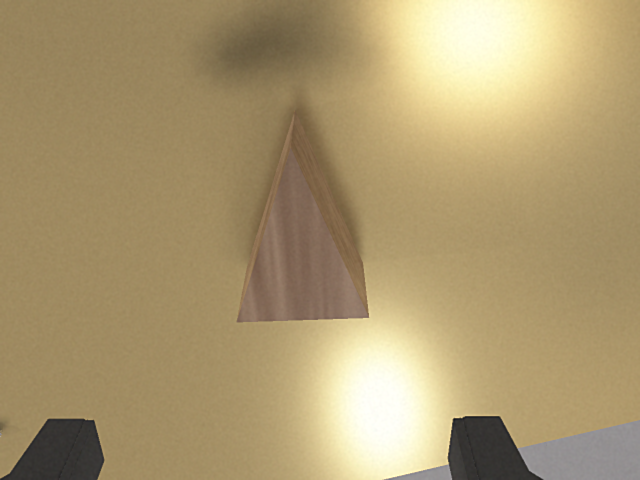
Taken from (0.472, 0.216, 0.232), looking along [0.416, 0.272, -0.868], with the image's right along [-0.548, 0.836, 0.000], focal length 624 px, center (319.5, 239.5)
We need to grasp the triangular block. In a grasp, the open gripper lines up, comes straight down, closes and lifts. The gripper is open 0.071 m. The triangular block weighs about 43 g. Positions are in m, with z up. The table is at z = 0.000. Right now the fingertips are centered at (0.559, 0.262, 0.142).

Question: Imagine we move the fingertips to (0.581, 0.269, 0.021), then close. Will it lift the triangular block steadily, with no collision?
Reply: Yes

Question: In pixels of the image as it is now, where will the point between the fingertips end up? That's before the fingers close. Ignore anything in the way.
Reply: (278, 237)

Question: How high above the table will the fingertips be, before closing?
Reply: 0.021 m

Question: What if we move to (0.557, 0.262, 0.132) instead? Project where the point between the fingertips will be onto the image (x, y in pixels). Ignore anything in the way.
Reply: (283, 395)
